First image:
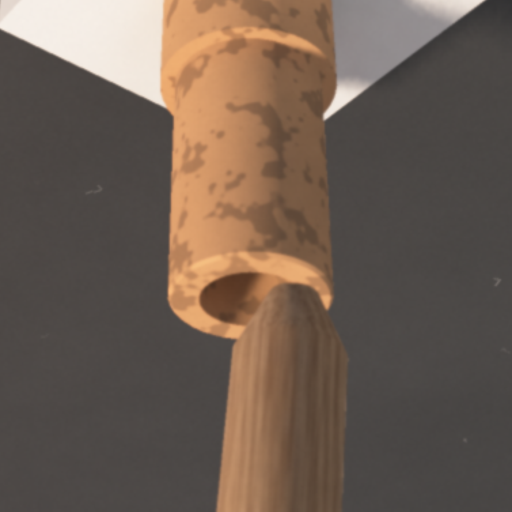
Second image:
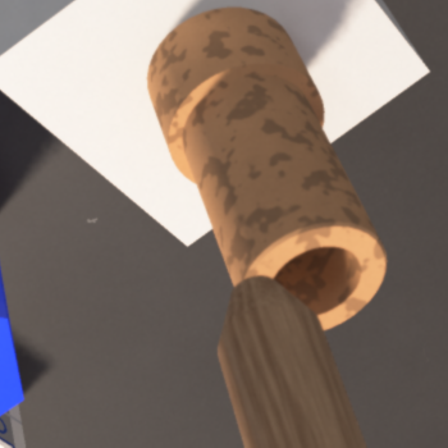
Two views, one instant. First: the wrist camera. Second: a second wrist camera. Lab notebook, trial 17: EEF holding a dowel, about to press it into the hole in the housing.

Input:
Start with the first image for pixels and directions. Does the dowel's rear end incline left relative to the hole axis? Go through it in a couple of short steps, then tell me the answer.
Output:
Tip at [294, 295]
20 mm back along its center line: [282, 469]
If it were straight, that would be at [300, 469]
The difference has a component of 18.3 px left
At about 10.06 px/mm, that's 18.3 / 10.06 = 1.8 mm
Its rear end leans asin(1.8 / 20) = 5° that way, so its tip points right
Final answer: Yes
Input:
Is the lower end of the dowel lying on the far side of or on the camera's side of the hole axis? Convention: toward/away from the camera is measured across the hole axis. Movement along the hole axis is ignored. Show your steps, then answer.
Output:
The first image: tip at [294, 295], hole at [250, 299]
The second image: tip at [253, 291], hole at [315, 282]
Let g be the gap along the axis, d the offset away from the first image's camera, and s the offset to the right in the first image
s ≈ 4.9 mm
In the first image it looks -0.4 mm out along the axis: 0.86 g + 0.51 d - 0.01 s = -0.4
In the second image it looks -7.1 mm across the axis (right is positive): 0.83 d + 0.56 s = -7.1
Solving: g = 6.6 mm, d = -11.9 mm
Final answer: Camera's side
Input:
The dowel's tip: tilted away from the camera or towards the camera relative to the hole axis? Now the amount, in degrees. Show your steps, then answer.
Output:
Tip at [294, 295]
20 mm back along its center line: [282, 469]
If it were straight, that would be at [300, 469]
The difference has a component of 0.7 px away from the camera
At about 4.2 px/mm, that's 0.7 / 4.2 = 0.2 mm
Its rear end leans asin(0.2 / 20) = 1° that way, so its tip points towards the camera
Final answer: Towards, 1°
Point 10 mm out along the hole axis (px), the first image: [251, 375]
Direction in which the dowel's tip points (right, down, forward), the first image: [0.09, -0.80, 0.60]
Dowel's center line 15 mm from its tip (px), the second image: [287, 394]
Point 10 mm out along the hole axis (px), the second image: [340, 338]
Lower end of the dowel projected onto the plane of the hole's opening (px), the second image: [239, 253]
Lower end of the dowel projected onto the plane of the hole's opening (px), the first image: [292, 244]
